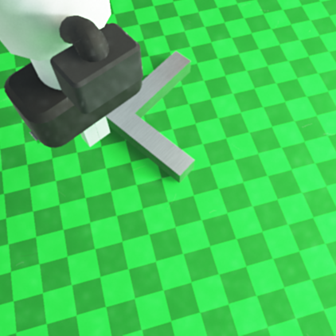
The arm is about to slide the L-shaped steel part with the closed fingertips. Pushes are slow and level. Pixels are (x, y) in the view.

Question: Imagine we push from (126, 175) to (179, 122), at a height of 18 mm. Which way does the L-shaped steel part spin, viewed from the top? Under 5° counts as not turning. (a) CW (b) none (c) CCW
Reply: c
